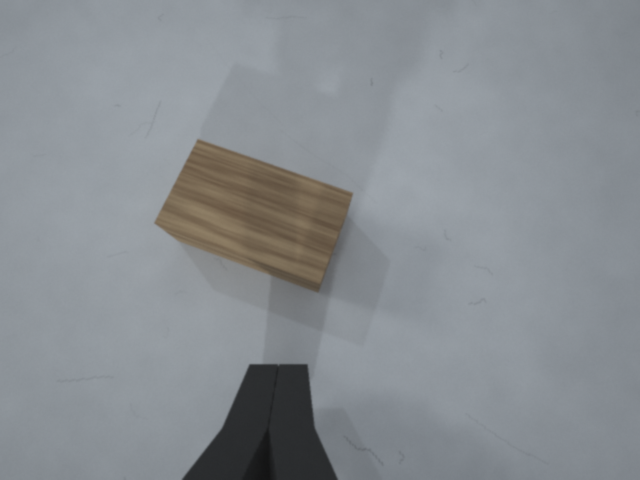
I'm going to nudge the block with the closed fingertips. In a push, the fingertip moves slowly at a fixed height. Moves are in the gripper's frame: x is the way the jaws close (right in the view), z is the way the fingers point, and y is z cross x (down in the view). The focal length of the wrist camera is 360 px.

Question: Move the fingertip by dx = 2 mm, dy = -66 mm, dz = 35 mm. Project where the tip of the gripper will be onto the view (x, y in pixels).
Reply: (289, 183)

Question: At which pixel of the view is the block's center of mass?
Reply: (260, 218)

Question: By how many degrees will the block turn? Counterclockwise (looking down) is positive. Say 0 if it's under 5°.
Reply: 52

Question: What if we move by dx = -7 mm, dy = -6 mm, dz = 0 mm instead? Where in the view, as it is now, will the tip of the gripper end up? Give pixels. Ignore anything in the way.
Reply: (257, 379)

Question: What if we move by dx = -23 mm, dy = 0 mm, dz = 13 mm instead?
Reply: (217, 373)
